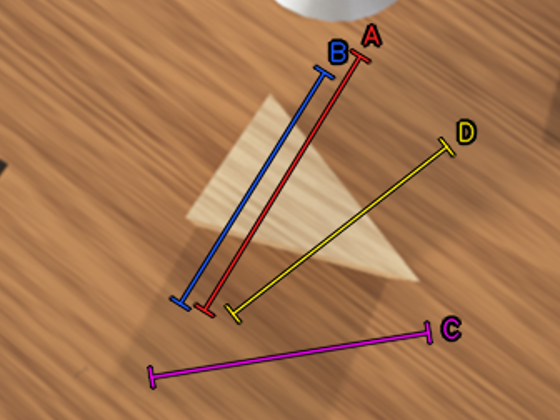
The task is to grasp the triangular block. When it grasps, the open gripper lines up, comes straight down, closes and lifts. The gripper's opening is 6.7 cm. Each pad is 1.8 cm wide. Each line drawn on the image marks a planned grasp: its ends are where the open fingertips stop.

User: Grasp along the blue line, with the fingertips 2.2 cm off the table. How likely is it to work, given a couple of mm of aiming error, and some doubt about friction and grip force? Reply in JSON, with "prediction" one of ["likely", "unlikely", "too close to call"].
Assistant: {"prediction": "likely"}
